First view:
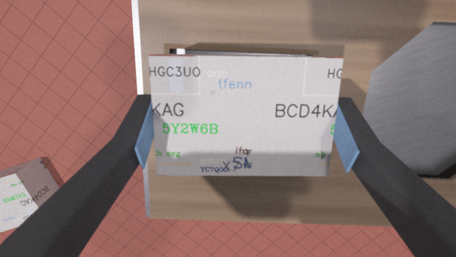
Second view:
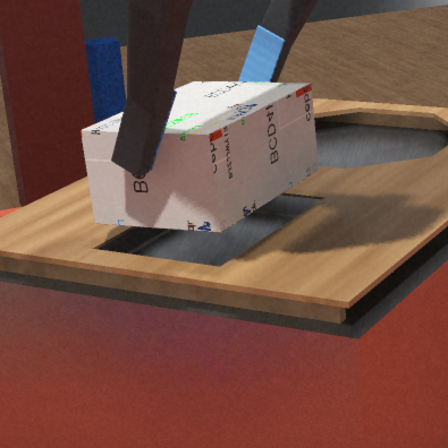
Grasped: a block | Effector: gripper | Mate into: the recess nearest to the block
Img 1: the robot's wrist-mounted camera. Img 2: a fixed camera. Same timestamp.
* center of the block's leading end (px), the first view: [240, 104]
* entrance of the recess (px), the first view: [238, 100]
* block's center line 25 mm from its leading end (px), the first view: [244, 119]
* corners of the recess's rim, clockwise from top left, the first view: [168, 48], [313, 54], [301, 146], [171, 141]
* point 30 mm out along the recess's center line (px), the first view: [242, 120]
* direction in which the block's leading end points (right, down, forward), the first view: [-0.01, -0.28, 0.96]
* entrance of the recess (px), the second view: [213, 219]
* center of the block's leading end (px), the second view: [211, 195]
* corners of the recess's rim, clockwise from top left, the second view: [91, 245], [207, 182], [325, 194], [219, 263]
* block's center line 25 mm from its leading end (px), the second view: [201, 108]
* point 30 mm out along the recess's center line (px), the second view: [203, 116]
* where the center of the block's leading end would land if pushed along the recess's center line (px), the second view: [213, 219]
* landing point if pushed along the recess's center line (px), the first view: [239, 100]
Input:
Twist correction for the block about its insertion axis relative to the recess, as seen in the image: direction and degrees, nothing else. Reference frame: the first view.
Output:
clockwise 2°
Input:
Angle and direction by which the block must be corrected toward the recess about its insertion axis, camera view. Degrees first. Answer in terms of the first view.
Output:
2° clockwise
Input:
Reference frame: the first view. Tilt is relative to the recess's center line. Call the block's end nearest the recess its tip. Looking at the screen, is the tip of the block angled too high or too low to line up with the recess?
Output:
Too low
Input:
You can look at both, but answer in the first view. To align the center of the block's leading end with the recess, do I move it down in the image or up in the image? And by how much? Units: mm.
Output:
up, 0.1 mm
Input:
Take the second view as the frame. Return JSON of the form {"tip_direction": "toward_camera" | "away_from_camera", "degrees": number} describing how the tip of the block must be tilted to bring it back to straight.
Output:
{"tip_direction": "away_from_camera", "degrees": 2}
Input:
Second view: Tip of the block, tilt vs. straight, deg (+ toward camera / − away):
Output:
2°
